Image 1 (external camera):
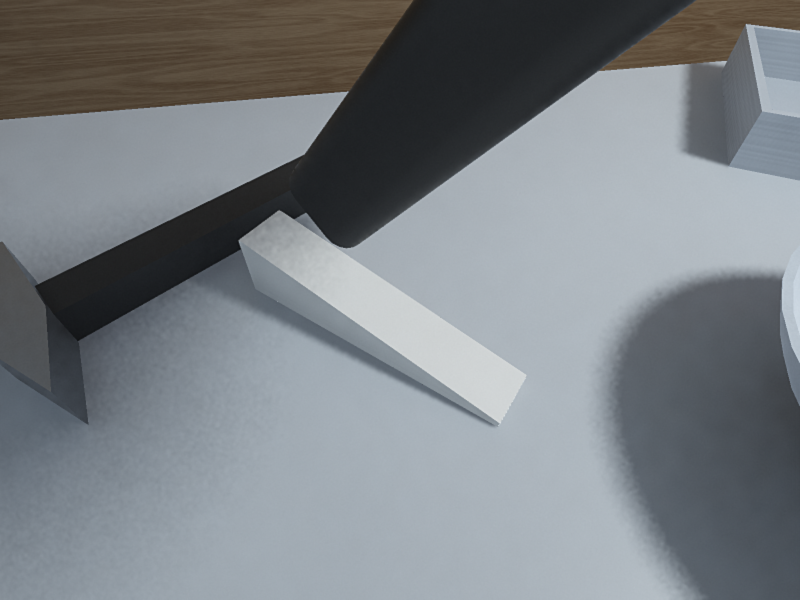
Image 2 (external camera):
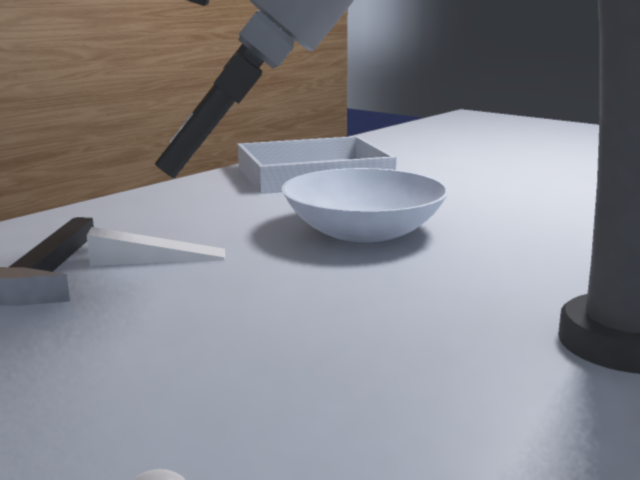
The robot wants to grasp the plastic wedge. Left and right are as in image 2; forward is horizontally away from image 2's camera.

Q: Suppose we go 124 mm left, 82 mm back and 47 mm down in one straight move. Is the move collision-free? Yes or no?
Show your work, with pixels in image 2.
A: Path of the gripper's tip: (172, 158) to (2, 238)
Height above the table: 89 mm to 42 mm
Nothing is in the way.
Answer: Yes
